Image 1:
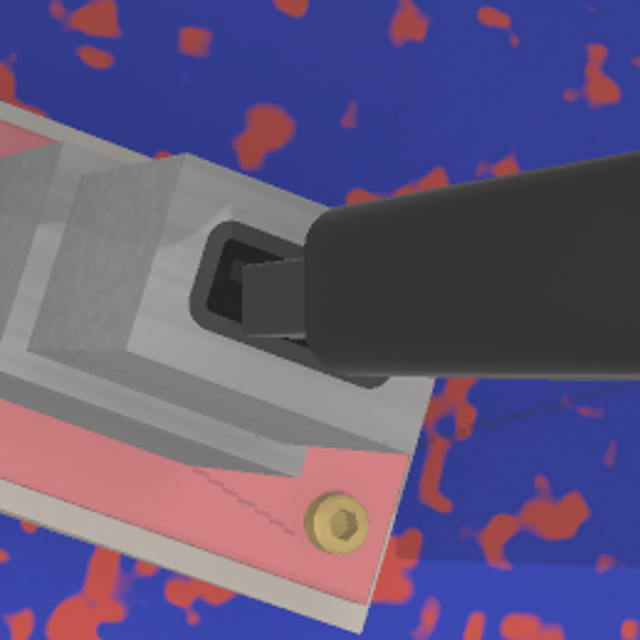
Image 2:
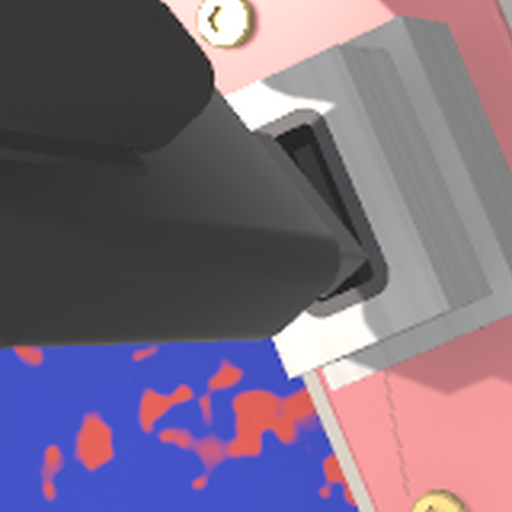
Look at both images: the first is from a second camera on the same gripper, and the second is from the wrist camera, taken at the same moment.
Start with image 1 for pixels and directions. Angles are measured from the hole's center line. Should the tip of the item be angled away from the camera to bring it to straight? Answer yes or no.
no
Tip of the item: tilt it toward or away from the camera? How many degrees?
Toward, 6.4°
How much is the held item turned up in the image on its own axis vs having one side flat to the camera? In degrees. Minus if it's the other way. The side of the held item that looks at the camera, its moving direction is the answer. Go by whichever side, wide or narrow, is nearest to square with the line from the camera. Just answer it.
5.8
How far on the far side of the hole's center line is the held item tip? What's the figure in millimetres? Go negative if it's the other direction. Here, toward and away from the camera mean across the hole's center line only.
0.0
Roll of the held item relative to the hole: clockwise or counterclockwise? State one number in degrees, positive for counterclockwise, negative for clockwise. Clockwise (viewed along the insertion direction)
17.8
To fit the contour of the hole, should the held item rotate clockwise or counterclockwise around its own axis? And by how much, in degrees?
17.8° clockwise
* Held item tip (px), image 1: (334, 303)
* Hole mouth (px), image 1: (300, 304)
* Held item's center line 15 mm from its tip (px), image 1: (496, 290)
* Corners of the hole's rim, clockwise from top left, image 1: (226, 236), (395, 300), (373, 372), (203, 309)
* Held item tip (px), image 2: (298, 214)
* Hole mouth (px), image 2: (312, 213)
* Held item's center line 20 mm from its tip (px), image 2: (173, 200)
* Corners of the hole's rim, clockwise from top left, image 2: (250, 148), (309, 120), (376, 278), (316, 304)
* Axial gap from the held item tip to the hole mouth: 3.3 mm
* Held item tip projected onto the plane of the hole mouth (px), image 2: (312, 212)
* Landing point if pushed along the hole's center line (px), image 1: (300, 304)
